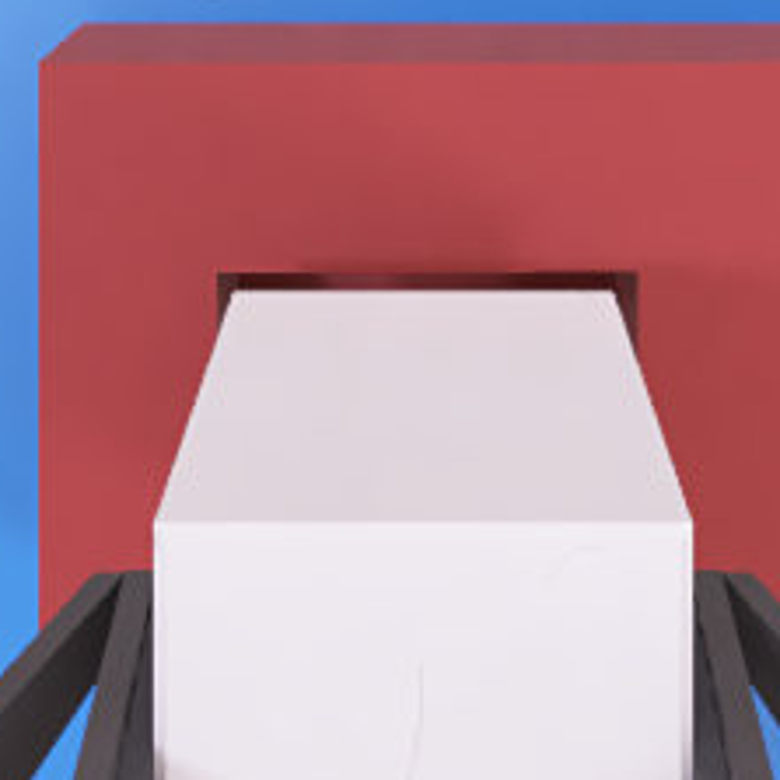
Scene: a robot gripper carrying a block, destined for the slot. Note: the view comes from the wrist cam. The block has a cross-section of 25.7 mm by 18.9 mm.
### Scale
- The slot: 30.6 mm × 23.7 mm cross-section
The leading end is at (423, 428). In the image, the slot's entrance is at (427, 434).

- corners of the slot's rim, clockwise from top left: (216, 272), (637, 271), (637, 597), (216, 597)
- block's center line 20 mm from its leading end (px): (423, 527)
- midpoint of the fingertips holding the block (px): (423, 603)
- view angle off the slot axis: 17 degrees
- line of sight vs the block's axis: 16 degrees
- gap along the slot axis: 10 mm
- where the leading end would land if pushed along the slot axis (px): (422, 385)
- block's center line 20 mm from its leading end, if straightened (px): (424, 529)
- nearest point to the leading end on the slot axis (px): (428, 481)

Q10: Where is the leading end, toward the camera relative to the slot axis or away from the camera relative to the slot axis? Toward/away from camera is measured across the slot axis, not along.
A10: toward

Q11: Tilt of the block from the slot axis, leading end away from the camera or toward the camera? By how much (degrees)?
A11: 0 degrees

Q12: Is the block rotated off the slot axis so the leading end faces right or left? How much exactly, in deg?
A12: 0 degrees
